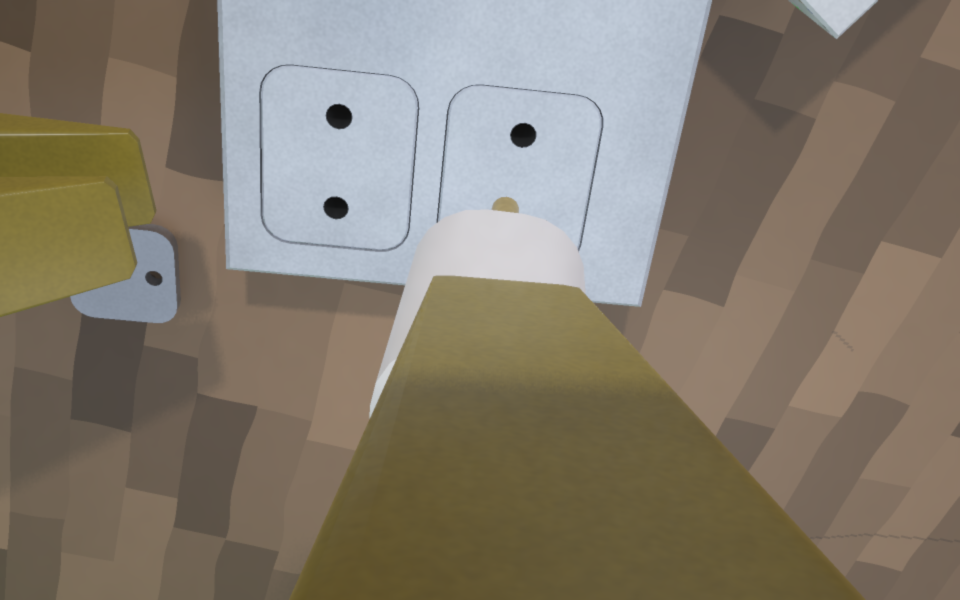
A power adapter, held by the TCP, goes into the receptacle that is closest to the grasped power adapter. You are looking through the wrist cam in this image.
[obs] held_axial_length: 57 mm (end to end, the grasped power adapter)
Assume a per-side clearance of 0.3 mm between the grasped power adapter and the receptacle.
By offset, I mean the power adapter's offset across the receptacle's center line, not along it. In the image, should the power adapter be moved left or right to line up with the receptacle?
Right
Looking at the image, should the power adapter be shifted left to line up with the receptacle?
No
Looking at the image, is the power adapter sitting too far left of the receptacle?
Yes
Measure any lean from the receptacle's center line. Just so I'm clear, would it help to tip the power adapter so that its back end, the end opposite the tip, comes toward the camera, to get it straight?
No
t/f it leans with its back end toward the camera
true
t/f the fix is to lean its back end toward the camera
false
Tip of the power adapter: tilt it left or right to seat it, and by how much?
Left by 4°
